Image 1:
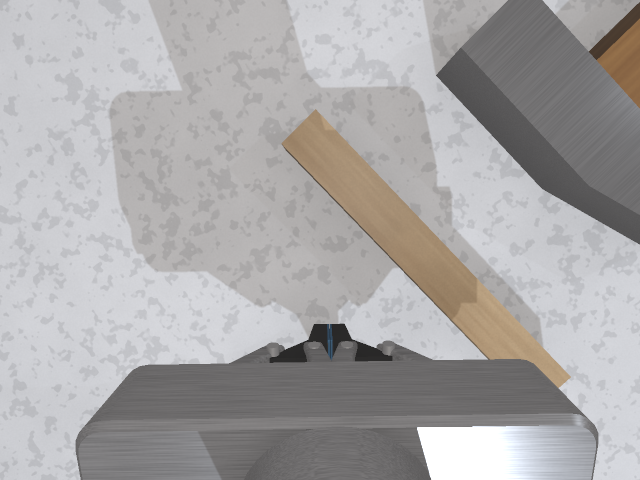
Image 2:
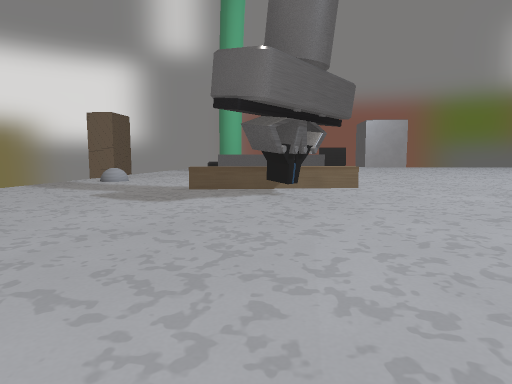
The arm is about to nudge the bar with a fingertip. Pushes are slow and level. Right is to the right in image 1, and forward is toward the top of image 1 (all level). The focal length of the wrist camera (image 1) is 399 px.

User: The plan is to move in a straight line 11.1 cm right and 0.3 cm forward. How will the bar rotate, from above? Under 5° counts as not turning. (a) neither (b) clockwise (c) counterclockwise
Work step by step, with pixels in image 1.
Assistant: The push goes from (329, 344) to (588, 337).
In image 1, it goes mostly right.
The center of mass is at (423, 259).
The push's line passes below the center of mass.
Pushing right, below the center of mass, turns it counterclockwise.
Answer: c
